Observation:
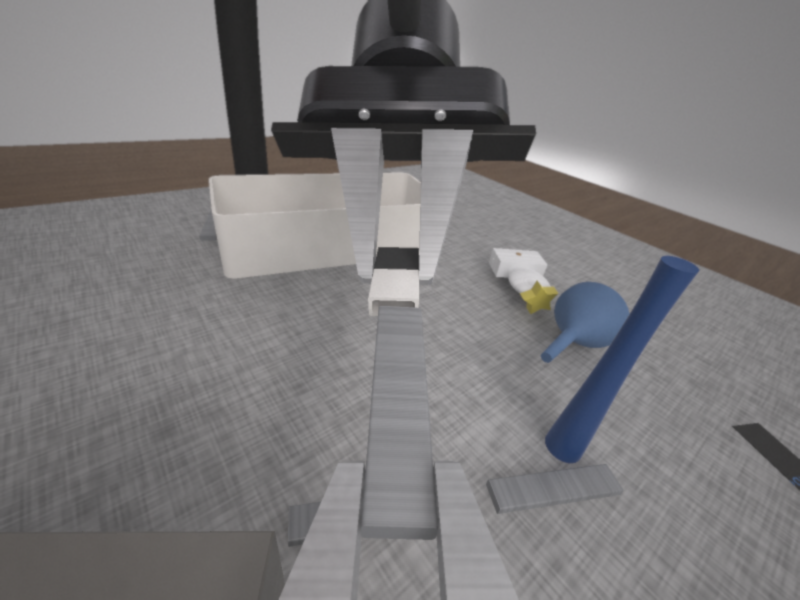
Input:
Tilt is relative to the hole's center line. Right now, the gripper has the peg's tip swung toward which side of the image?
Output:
Left

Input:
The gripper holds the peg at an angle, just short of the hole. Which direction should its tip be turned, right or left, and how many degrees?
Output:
Right, 2.5 degrees

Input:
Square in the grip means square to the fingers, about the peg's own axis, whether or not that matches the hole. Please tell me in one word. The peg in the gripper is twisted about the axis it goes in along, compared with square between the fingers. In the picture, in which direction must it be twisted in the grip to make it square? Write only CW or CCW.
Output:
CCW

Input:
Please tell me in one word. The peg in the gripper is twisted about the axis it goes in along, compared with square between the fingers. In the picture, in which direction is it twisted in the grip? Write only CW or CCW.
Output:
CW

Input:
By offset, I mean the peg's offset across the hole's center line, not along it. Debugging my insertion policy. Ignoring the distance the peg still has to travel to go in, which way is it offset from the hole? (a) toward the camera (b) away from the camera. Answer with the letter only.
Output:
a

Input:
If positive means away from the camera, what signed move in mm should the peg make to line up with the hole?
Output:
+1.2 mm

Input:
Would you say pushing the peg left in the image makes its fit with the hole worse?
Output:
No

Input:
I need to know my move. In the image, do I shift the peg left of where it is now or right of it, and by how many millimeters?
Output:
Left of it, 2.4 mm

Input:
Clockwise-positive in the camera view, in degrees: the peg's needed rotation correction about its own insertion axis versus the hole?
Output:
-3.8°
